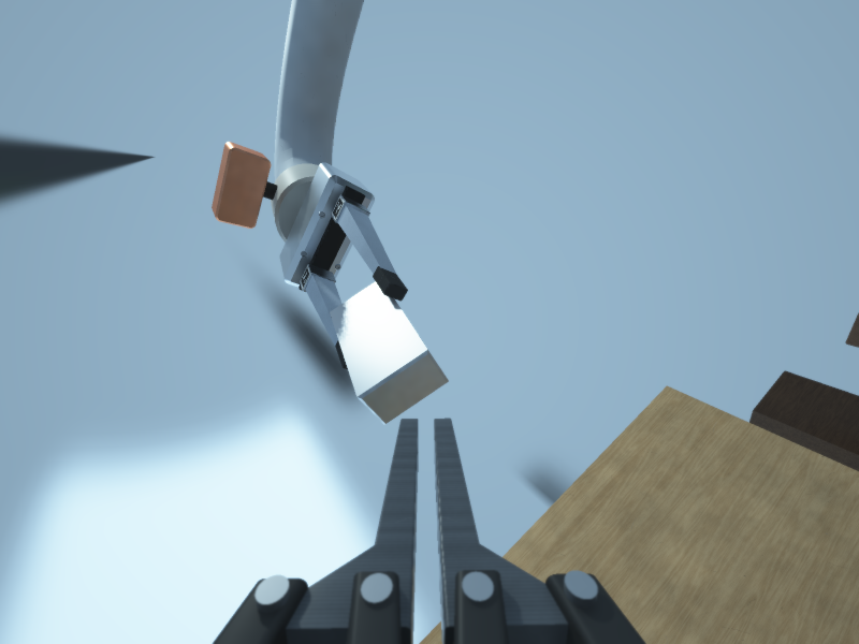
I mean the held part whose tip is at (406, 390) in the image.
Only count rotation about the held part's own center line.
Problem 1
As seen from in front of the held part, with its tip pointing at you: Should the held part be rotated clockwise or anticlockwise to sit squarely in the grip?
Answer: anticlockwise

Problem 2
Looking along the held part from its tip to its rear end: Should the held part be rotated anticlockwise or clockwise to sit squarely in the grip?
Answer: anticlockwise

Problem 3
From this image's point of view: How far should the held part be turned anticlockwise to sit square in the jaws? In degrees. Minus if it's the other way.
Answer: 32

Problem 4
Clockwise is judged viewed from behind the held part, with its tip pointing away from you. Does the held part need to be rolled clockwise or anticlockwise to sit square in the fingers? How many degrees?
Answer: clockwise, 32°
